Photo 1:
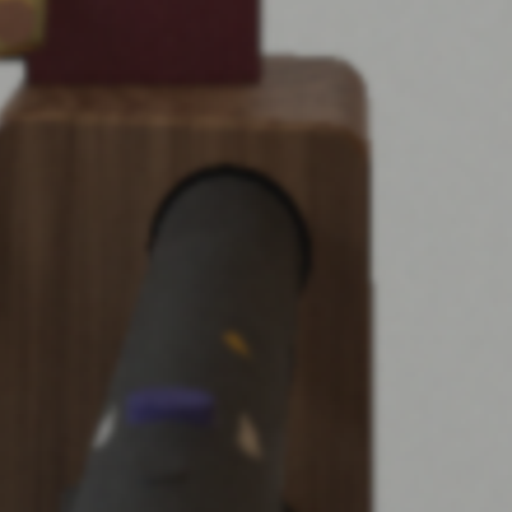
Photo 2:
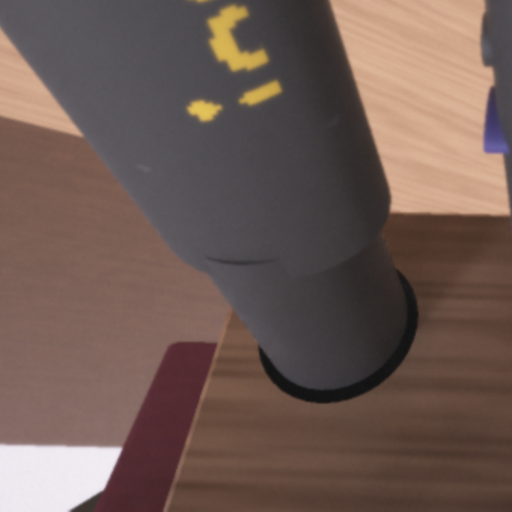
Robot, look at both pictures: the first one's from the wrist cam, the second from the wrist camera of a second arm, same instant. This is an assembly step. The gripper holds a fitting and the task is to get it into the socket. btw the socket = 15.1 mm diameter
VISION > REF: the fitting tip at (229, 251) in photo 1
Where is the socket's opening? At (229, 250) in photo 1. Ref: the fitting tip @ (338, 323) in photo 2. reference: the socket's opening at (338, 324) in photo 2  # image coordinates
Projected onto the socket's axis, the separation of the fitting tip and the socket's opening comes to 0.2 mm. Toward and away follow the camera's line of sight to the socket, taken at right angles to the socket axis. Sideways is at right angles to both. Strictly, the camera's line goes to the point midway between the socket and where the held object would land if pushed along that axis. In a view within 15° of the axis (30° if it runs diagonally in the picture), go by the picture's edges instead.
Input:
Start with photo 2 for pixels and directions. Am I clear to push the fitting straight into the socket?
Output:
Yes. It's lined up and straight, so push it straight in.

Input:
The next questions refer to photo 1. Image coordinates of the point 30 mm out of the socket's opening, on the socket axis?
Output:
(200, 397)

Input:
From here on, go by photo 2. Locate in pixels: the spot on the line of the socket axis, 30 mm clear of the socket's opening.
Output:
(237, 131)

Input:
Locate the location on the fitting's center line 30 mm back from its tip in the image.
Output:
(236, 128)

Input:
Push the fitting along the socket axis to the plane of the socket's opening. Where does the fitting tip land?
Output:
(339, 324)

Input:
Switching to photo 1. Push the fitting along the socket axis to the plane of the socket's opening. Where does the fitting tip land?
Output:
(229, 250)

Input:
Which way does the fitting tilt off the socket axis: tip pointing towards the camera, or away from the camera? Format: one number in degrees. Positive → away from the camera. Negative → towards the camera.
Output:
0
